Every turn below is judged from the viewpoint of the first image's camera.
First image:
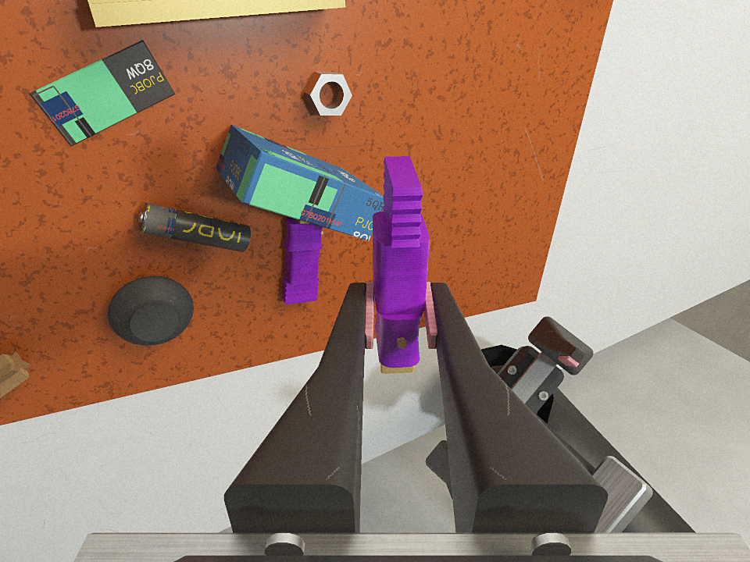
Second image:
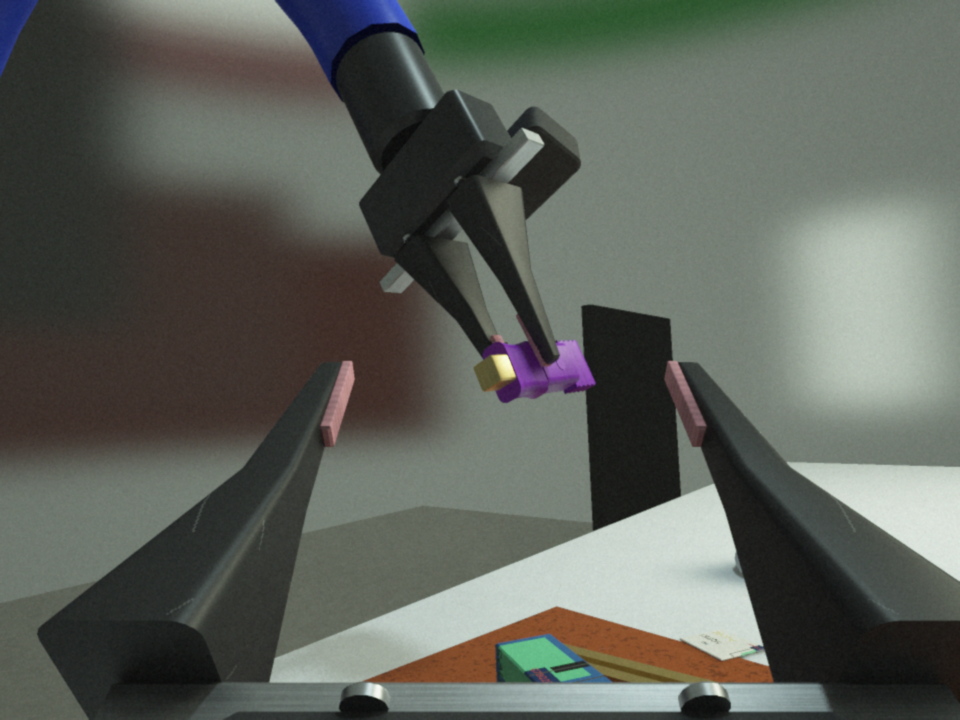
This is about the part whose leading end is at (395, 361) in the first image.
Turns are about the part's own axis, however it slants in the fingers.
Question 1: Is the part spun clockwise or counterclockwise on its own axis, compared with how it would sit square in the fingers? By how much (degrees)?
5° counterclockwise

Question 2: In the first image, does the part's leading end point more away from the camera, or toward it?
Away
